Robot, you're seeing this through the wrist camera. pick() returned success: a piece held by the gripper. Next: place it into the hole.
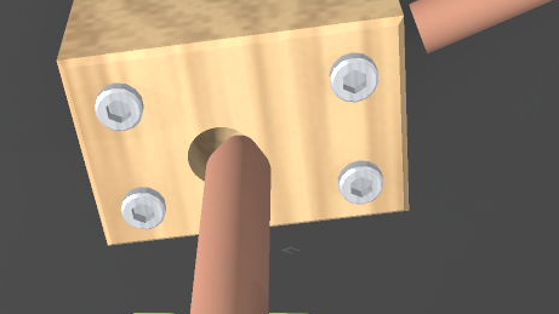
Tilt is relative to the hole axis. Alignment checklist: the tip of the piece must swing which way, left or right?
left
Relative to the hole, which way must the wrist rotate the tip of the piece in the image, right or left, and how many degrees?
Left, 3 degrees
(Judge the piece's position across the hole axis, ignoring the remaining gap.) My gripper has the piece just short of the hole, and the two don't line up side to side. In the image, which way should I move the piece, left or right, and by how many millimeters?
Left, 1.9 mm
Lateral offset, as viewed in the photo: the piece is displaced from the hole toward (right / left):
Right
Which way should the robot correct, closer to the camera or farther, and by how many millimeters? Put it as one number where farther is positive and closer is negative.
+5.9 mm
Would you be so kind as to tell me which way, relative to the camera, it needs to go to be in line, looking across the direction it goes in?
Away from the camera
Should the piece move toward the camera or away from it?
away
